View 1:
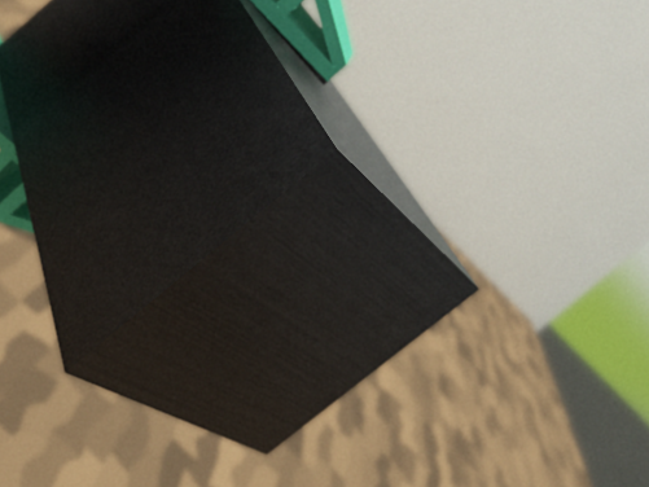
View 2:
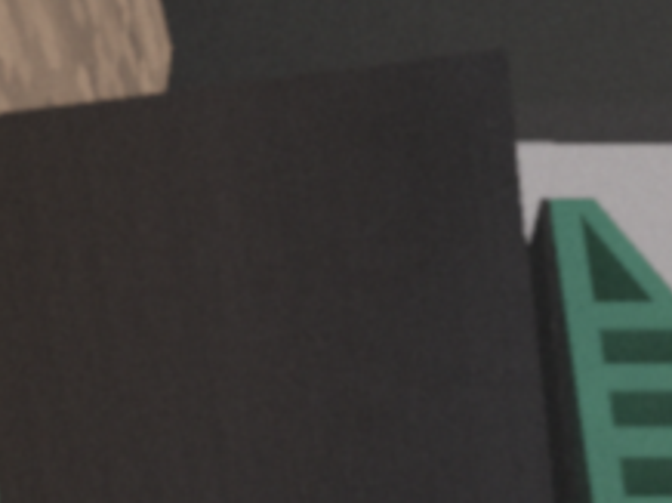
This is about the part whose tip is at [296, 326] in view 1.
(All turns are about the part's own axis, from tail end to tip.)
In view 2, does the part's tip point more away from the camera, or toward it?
away

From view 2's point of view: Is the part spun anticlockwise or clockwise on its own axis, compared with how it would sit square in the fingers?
anticlockwise

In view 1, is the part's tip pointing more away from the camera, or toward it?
toward
